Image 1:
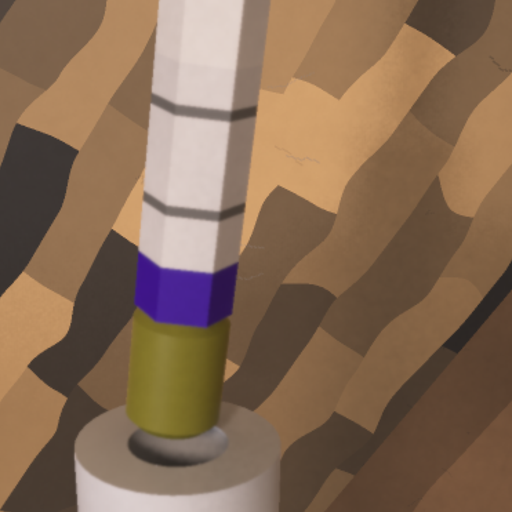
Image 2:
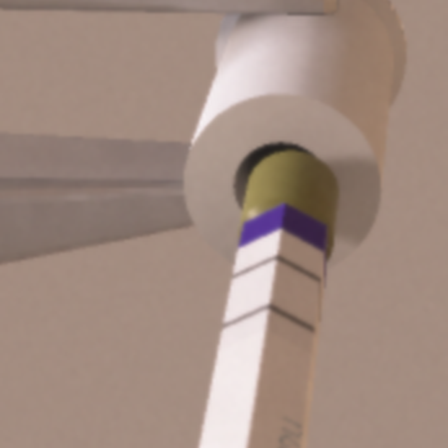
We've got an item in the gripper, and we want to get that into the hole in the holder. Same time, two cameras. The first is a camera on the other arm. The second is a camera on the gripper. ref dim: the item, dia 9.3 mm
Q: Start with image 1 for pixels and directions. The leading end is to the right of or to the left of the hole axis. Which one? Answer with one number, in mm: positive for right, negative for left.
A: -0.6
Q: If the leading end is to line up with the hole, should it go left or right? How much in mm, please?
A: right, 0.6 mm
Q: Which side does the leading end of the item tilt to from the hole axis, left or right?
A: left
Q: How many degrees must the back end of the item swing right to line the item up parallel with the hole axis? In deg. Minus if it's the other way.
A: -6.1
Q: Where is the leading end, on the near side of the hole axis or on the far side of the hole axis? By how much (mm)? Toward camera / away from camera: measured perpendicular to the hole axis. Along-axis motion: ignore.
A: far side, 1.4 mm
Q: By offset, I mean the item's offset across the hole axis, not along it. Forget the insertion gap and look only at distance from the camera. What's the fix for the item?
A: Move it toward the camera.
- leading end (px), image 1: (171, 421)
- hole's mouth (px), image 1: (178, 442)
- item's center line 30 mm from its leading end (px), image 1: (202, 119)
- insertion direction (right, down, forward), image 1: [-0.02, 0.91, 0.42]
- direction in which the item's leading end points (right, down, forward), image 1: [-0.12, 0.90, 0.41]
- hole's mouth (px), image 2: (282, 187)
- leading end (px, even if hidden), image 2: (294, 187)
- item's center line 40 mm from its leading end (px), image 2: (260, 405)
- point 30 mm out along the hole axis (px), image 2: (255, 310)
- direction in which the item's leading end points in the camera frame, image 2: [0.07, -0.51, 0.86]
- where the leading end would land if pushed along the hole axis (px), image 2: (295, 181)
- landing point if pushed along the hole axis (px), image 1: (172, 435)
